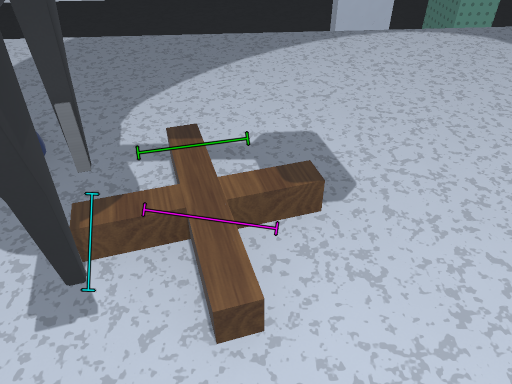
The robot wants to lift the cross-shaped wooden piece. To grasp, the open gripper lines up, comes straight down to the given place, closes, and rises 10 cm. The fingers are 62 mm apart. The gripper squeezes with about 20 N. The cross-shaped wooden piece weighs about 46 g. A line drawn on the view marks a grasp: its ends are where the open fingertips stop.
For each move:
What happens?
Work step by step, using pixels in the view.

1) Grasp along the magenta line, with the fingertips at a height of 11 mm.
Open fingertips: [144, 209] and [276, 228]
Way in: a finger hits the cross-shaped wooden piece at [137, 200].
Answer: A finger hits the cross-shaped wooden piece on the way in.
